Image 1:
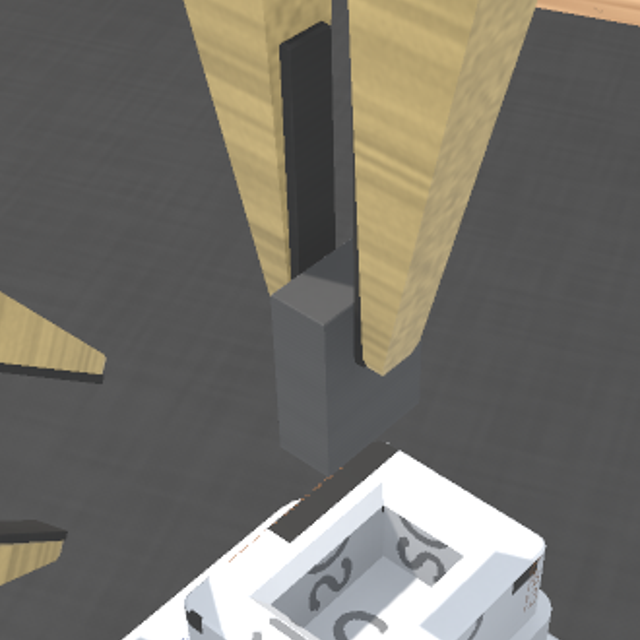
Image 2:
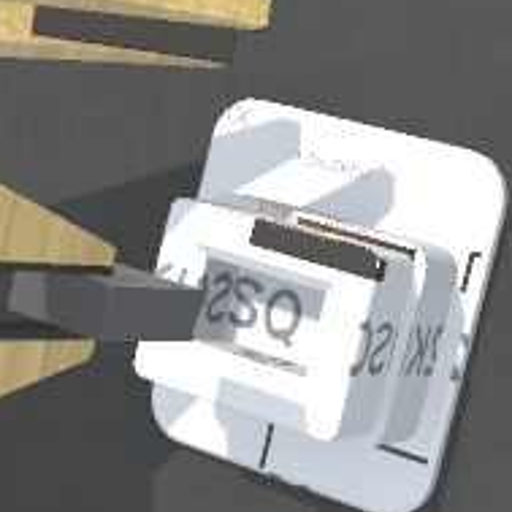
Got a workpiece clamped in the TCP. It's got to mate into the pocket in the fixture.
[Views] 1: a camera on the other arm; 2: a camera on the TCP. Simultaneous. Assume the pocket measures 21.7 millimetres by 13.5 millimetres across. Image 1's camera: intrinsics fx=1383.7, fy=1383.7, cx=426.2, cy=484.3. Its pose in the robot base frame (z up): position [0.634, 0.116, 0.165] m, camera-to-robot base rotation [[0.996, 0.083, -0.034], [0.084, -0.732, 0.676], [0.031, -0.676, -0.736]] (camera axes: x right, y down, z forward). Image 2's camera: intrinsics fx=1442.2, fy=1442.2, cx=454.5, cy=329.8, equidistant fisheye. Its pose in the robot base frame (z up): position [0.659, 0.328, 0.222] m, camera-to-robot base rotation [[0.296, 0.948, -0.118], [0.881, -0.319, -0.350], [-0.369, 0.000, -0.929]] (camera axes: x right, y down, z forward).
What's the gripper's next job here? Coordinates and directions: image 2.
It's lined up and straight, so slide it straight in.

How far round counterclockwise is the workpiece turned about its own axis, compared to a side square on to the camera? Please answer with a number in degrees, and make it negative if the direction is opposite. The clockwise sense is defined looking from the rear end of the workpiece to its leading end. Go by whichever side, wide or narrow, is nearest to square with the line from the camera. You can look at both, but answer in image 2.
-13.5

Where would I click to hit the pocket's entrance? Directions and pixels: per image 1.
(368, 570)

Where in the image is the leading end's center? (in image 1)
(351, 425)

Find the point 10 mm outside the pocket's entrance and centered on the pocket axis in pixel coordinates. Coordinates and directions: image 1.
(369, 518)

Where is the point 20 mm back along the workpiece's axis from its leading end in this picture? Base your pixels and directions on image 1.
(349, 284)

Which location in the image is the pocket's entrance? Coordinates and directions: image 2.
(249, 316)

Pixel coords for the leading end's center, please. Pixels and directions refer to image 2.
(152, 300)

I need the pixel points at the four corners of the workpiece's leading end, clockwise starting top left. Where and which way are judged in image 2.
(115, 262), (204, 290), (192, 340), (103, 311)

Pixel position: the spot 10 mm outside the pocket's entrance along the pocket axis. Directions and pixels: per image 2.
(215, 315)

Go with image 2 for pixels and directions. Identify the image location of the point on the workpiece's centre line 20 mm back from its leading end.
(65, 298)

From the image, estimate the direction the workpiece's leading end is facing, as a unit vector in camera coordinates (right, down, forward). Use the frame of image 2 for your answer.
[0.37, 0.00, 0.93]

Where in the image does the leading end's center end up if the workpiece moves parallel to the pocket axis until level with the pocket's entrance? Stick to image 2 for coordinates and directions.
(245, 303)

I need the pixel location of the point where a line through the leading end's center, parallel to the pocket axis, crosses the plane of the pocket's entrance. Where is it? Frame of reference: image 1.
(352, 570)
